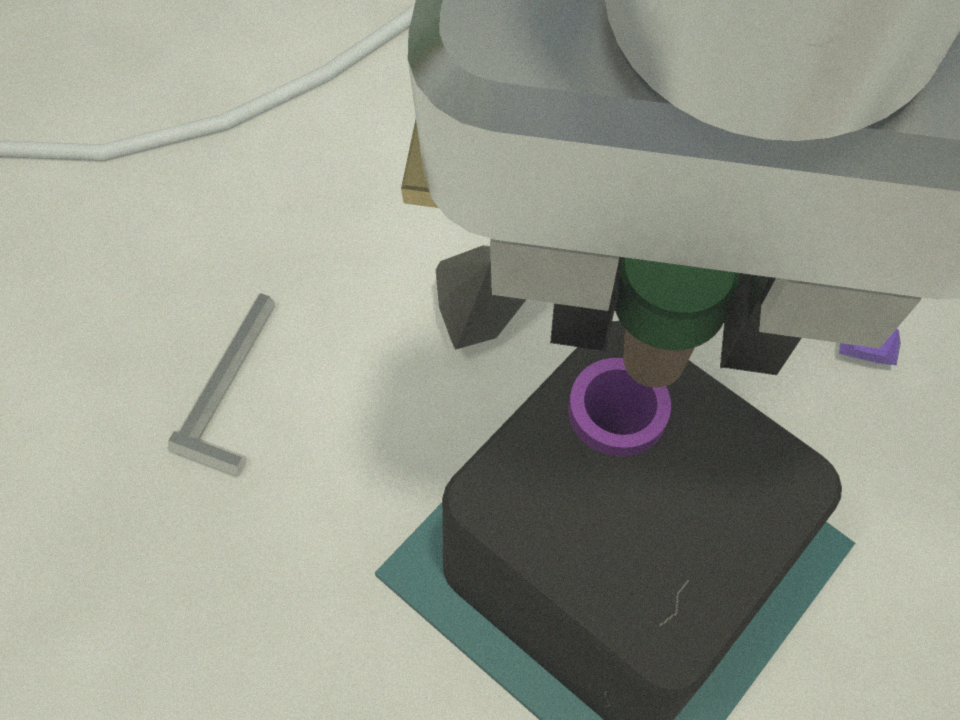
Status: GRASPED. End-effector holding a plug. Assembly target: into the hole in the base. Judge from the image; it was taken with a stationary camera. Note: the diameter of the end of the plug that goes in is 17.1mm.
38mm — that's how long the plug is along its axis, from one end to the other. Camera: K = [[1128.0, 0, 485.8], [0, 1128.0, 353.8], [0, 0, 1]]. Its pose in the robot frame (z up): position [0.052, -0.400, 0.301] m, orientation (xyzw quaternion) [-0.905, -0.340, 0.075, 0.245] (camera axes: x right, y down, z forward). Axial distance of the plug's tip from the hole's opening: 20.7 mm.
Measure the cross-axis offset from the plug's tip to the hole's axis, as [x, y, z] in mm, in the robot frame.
[-3.7, -3.1, 0.0]
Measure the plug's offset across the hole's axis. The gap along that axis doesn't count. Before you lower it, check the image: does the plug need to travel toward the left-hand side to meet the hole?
Yes
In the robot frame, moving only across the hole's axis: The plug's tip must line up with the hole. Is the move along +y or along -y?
-y
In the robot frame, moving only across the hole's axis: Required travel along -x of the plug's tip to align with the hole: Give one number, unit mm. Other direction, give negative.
3.7
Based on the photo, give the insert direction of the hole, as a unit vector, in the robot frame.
[0.00, 0.00, -1.00]
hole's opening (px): [620, 401]
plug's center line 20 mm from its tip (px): [666, 314]
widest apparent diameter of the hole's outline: 74 px
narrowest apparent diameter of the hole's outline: 64 px
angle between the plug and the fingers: 9.4°
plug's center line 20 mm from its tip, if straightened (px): [668, 315]
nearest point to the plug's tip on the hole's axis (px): [632, 360]
